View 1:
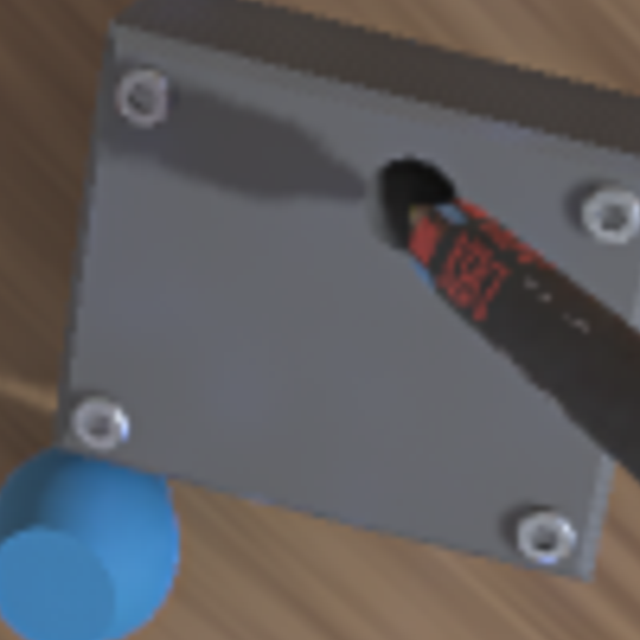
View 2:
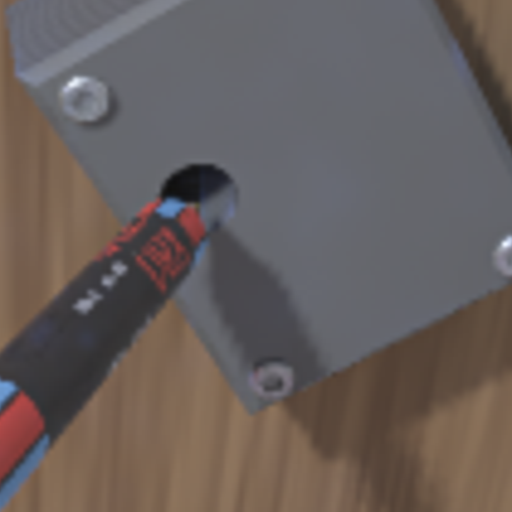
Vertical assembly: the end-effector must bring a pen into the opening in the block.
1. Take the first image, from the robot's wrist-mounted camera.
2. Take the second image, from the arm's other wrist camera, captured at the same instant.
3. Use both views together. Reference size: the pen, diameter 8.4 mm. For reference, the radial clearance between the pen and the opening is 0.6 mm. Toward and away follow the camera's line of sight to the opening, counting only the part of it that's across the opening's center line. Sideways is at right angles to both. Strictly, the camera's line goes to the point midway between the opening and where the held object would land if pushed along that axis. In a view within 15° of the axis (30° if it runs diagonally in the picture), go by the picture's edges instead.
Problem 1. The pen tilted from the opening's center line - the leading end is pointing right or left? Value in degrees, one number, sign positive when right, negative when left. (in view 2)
+15
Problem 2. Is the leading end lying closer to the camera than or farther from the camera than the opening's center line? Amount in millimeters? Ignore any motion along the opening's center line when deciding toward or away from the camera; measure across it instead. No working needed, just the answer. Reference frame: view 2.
0.4 mm closer
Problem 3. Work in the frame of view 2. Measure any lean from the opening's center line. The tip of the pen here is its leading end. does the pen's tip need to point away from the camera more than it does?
no
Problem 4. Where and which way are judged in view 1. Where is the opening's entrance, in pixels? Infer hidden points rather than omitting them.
(411, 206)
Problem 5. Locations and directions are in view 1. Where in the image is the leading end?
(413, 211)
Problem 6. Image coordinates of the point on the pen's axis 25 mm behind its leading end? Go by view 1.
(489, 276)
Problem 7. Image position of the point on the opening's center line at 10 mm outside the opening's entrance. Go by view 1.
(392, 240)
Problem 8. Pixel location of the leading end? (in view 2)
(196, 205)
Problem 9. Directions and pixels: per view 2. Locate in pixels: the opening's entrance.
(198, 199)
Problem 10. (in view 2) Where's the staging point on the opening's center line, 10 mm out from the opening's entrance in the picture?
(211, 243)
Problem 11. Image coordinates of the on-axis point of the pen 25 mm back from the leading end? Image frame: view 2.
(147, 261)
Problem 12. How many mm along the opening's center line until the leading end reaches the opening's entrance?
1.9 mm
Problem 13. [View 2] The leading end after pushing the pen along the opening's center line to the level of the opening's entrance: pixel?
(194, 197)
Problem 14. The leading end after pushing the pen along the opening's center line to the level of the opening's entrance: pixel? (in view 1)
(417, 204)
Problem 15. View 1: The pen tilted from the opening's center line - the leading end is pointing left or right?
Left
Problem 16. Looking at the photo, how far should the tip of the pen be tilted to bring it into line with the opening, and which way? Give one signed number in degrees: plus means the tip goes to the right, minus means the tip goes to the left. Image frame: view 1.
20°
